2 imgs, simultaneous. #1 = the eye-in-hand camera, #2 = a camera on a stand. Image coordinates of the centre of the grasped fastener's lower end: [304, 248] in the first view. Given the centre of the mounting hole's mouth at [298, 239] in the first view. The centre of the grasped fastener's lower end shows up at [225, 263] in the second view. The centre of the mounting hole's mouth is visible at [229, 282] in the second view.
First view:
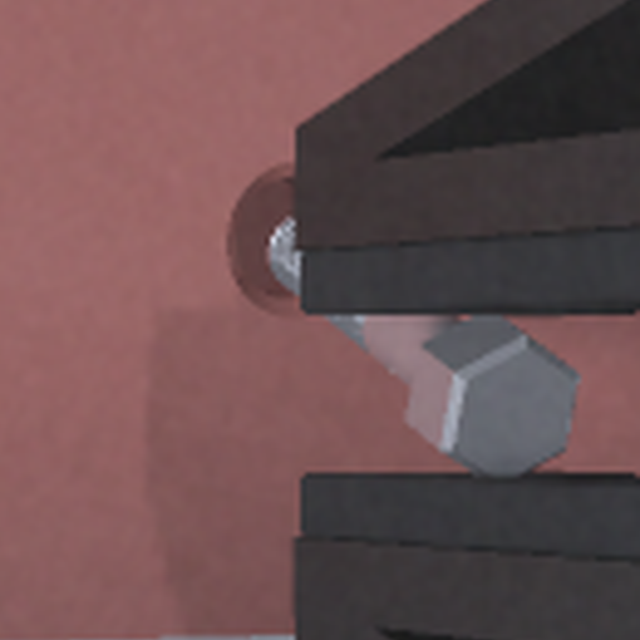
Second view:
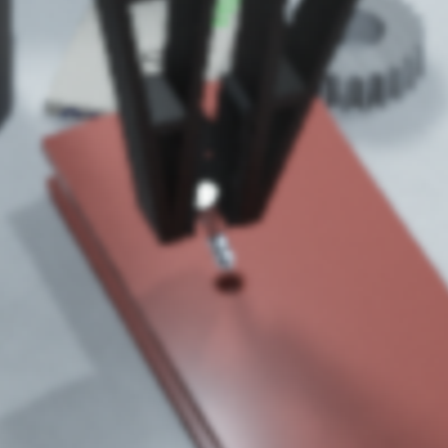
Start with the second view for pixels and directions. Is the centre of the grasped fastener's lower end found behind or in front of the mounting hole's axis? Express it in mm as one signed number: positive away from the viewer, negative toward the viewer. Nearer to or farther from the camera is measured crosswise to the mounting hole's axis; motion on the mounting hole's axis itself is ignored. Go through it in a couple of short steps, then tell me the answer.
The second view: leading end at [225, 263], mounting hole at [229, 282]
The first view: leading end at [304, 248], mounting hole at [298, 239]
Let g be the gap along the axis, d the offset away from the second view's camera, and s the offset to the right in the second view
s ≈ -0.5 mm
In the second view it looks 3.3 mm out along the axis: 0.69 g + 0.73 d = 3.3
In the first view it looks 0.3 mm out along the axis: 0.47 g - 0.87 d + 0.15 s = 0.3
Solving: g = 3.3 mm, d = 1.4 mm
Answer: 1.4
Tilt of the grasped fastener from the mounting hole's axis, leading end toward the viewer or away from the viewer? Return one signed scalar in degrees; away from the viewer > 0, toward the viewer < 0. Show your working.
If it were straight, the grasped fastener would be seen about 44° from end-on
It's seen about 42° from end-on
Its tail end leans 44 - 42 = 2° toward the viewer, so its leading end points away from the viewer
Answer: 2
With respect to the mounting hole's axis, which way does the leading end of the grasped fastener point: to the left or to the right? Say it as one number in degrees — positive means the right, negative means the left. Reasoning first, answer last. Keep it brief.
Leading end at [225, 263]
10 mm back along its center line: [210, 224]
If it were straight, that would be at [222, 220]
The difference has a component of 12.6 px to the left
At about 6.24 px/mm, that's 12.6 / 6.24 = 2.0 mm
Its tail end leans asin(2.0 / 10) = 12° that way, so its leading end points to the right
Answer: 12
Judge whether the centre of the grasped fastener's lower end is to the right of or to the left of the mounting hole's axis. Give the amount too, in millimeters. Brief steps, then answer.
Leading end at [225, 263], mounting hole at [229, 282]
Gap along the axis ≈ 3.3 mm
Pushed straight in, it lands at [226, 277]
Its miss has a component of 3.1 px to the left
Scale that way ≈ 6.13 px/mm
Offset = 3.1 / 6.13 = 0.5 mm
Answer: Left, 0.5 mm
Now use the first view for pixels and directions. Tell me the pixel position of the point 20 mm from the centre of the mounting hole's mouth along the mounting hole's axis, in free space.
[575, 310]
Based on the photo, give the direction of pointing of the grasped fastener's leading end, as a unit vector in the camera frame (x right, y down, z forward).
[-0.36, -0.35, 0.86]
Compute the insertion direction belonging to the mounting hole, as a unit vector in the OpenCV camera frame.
[-0.41, -0.15, 0.90]
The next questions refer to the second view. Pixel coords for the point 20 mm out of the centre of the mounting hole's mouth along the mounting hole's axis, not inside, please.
[224, 196]
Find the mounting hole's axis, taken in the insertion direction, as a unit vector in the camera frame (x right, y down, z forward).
[-0.01, 0.73, 0.69]
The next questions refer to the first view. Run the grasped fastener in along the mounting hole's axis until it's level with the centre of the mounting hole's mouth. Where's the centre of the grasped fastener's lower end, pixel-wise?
[263, 238]
